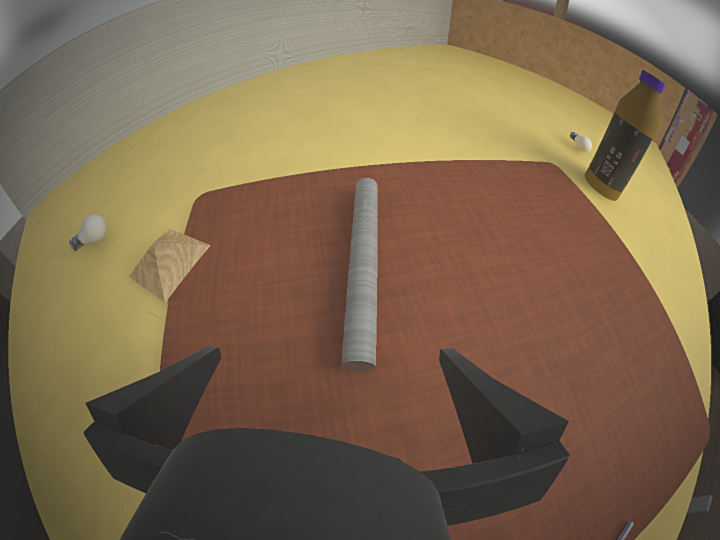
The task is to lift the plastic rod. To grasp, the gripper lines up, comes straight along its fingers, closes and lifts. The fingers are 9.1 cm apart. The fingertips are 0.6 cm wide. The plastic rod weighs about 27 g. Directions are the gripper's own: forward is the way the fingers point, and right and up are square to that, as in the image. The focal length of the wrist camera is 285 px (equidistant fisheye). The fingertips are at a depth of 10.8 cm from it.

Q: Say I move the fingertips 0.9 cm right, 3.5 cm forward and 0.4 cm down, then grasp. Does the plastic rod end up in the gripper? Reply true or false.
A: true

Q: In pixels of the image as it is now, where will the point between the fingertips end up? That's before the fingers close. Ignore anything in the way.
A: (350, 328)

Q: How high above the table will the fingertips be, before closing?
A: 0.9 cm
